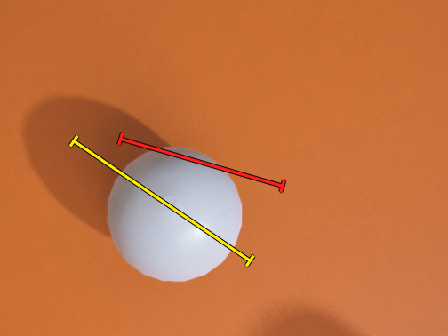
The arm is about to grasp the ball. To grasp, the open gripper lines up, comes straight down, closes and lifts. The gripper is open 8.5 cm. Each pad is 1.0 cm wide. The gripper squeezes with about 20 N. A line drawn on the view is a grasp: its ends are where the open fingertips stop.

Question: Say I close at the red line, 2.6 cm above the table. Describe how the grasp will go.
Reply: It slips out as the fingers close.
